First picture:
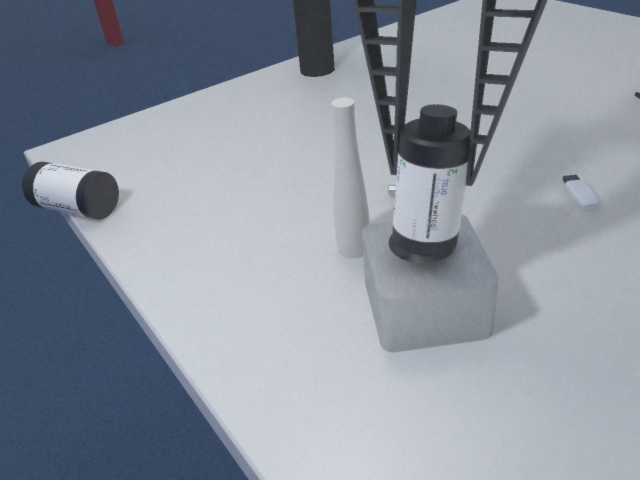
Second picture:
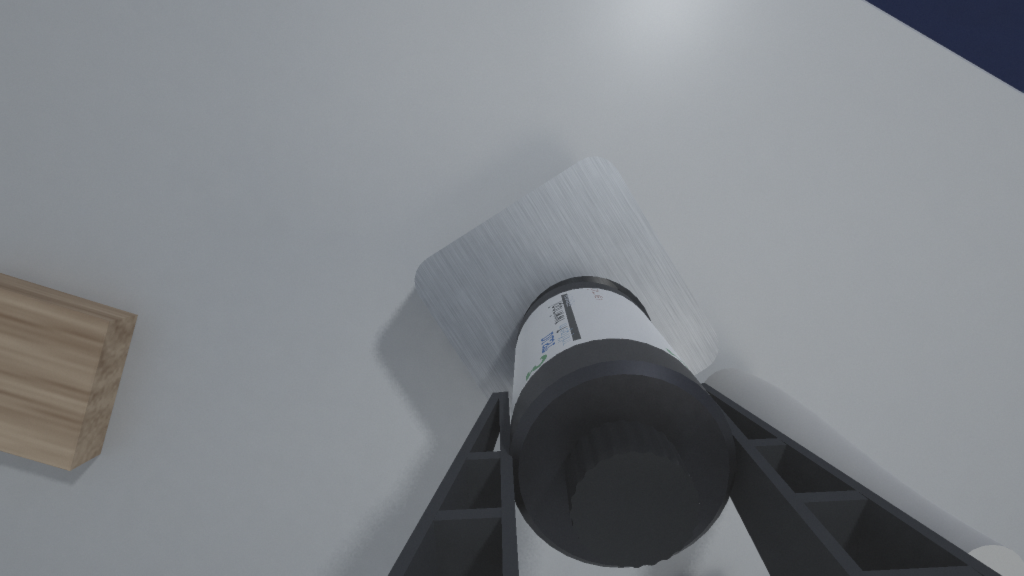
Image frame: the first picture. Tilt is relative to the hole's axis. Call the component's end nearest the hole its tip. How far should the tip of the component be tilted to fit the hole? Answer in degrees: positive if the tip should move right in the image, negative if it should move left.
+5°
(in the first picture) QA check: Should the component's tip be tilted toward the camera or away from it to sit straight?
The tip should be tilted 5° away from the camera.
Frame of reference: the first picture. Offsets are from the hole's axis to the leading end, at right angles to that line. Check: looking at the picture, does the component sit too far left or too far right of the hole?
Too far right
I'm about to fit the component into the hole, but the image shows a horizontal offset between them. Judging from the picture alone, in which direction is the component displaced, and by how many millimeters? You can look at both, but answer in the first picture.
Right, 1.4 mm.
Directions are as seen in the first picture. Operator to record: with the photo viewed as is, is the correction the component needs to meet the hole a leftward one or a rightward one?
Leftward
